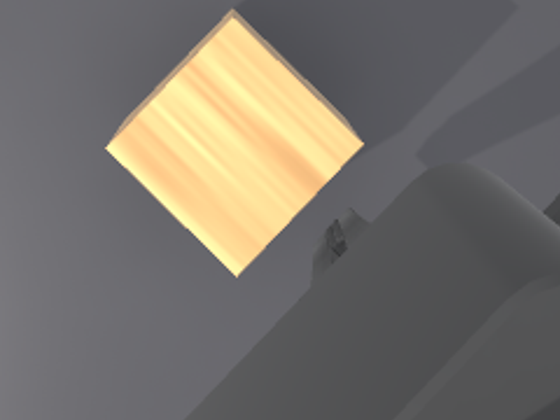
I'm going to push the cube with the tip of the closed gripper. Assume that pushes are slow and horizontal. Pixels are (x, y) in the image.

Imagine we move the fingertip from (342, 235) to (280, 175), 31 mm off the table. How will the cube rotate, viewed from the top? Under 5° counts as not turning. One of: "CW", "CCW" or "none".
none
